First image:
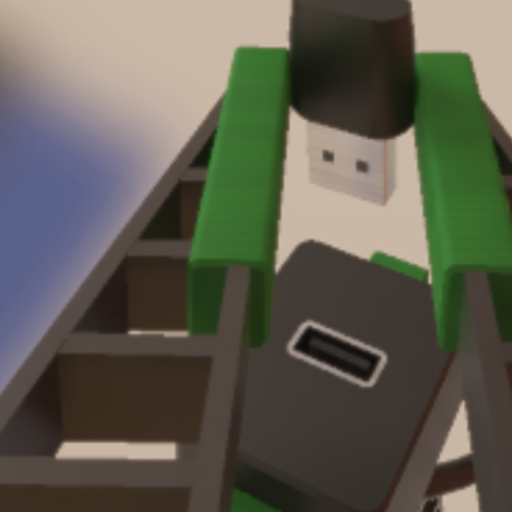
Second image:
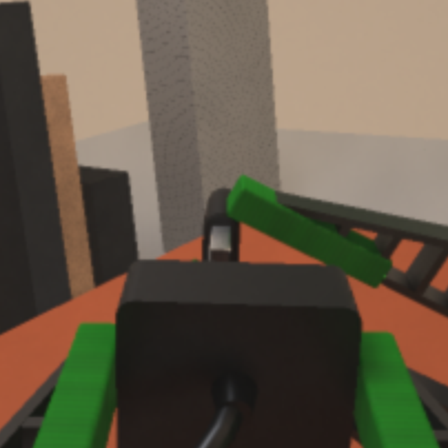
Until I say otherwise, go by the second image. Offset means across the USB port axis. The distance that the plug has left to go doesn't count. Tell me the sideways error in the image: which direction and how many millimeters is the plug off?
Left, 3.1 mm
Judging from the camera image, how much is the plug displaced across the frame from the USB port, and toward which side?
3.1 mm toward the left
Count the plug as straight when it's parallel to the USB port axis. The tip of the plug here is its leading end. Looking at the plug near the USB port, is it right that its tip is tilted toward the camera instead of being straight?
No
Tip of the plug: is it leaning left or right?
Left.
